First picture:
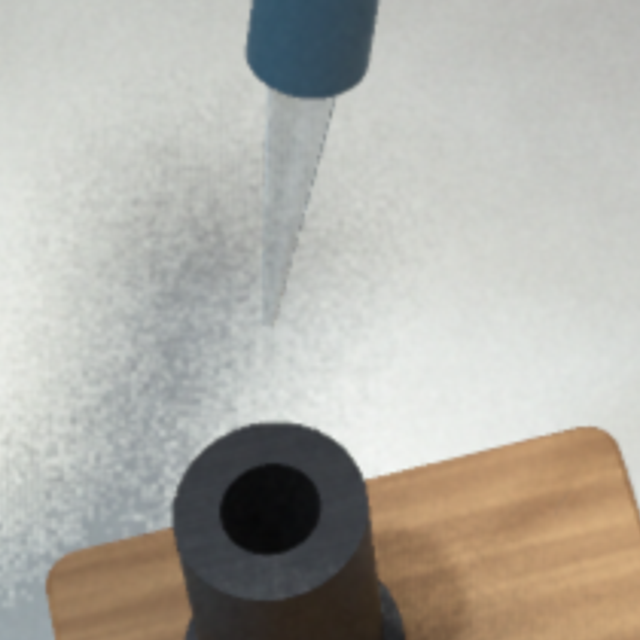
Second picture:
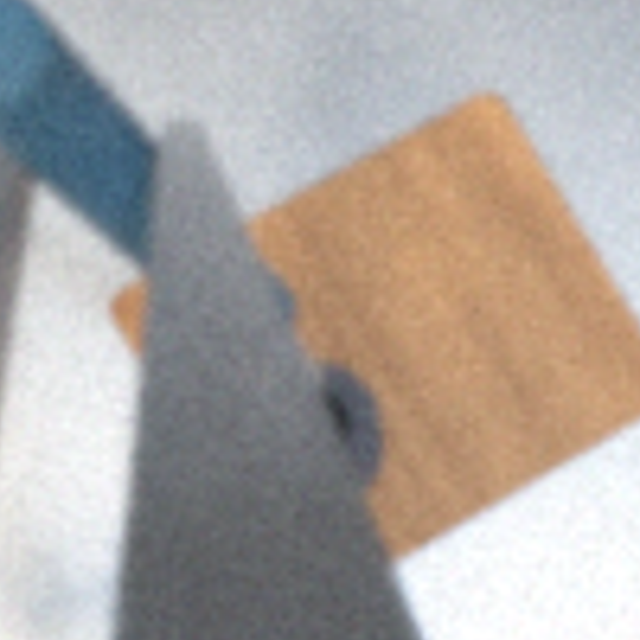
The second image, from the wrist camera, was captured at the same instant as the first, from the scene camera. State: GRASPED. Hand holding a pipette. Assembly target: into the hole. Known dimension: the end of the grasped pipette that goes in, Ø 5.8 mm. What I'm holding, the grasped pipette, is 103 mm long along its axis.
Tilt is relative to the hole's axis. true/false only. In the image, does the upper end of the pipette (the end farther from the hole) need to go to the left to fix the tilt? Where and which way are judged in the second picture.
false
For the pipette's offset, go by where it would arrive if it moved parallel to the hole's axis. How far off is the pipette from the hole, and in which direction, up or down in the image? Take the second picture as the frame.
2.3 mm up
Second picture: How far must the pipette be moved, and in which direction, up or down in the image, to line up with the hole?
2.3 mm down
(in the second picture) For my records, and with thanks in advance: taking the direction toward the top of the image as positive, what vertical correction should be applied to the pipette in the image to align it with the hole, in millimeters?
-2.3 mm
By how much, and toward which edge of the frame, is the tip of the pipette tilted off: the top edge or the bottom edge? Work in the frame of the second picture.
6° toward the bottom edge
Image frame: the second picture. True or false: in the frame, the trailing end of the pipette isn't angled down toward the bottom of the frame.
True
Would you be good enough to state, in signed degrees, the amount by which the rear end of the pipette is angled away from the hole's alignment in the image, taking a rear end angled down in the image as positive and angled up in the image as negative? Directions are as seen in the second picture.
-6°
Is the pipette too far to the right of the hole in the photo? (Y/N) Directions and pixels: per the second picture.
N
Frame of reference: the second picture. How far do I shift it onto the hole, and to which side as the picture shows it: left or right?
0.7 mm to the right
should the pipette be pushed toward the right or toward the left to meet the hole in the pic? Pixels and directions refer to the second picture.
toward the right
